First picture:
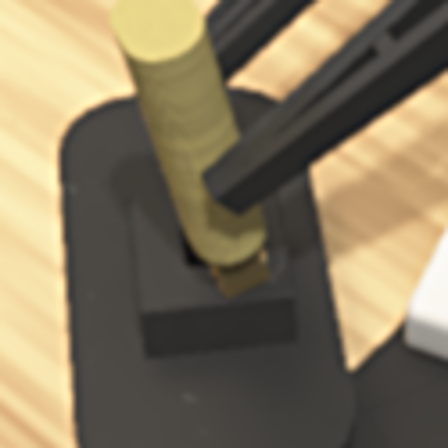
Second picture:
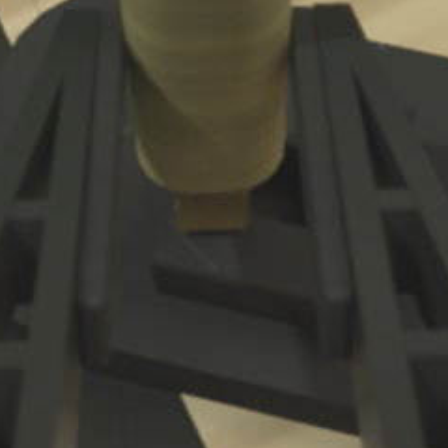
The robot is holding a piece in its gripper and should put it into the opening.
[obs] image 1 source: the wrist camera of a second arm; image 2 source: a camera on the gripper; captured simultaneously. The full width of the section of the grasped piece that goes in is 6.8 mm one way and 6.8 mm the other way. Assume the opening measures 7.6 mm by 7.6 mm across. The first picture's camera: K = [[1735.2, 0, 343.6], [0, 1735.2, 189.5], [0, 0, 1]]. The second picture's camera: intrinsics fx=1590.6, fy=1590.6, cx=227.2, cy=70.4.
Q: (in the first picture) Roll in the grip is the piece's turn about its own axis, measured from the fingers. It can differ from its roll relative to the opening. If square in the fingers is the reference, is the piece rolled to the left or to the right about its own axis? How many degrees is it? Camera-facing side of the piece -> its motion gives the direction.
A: 1° right
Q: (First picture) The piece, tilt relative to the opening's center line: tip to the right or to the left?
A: right
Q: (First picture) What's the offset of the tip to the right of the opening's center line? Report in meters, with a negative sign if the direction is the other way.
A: +0.0039
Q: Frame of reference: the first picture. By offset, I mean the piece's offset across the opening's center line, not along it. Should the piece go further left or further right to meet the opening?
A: left
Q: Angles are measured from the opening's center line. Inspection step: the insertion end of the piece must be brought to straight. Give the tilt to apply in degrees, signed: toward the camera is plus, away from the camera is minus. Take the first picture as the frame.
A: 2°
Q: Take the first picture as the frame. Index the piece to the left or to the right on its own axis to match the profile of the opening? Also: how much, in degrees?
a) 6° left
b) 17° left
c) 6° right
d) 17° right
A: b
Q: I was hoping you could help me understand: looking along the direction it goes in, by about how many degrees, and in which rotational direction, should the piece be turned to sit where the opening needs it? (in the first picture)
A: 17° clockwise
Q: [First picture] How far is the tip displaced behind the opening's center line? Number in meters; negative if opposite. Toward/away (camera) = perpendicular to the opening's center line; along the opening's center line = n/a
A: -0.0062
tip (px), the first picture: (240, 272)
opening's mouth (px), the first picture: (210, 243)
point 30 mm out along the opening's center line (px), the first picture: (200, 93)
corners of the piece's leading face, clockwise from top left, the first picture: (208, 266), (252, 245), (271, 279), (227, 300)
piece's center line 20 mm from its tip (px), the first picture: (209, 182)
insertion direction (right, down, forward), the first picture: [-0.02, 0.67, 0.75]
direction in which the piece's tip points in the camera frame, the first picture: [0.15, 0.62, 0.77]
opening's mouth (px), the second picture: (285, 183)
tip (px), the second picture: (211, 199)
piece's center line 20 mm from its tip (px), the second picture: (209, 90)
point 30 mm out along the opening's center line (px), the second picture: (288, 63)
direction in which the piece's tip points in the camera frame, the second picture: [0.00, 0.53, 0.85]
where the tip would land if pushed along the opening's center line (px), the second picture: (212, 201)
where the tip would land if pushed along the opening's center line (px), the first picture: (240, 276)
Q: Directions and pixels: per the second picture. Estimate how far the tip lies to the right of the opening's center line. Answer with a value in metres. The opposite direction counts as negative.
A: -0.0072
